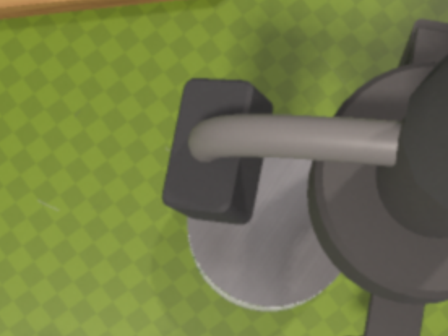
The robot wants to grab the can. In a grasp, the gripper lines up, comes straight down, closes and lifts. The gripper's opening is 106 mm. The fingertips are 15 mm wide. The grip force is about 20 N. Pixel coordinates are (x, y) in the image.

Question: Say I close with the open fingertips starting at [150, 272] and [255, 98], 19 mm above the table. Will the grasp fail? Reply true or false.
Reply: true
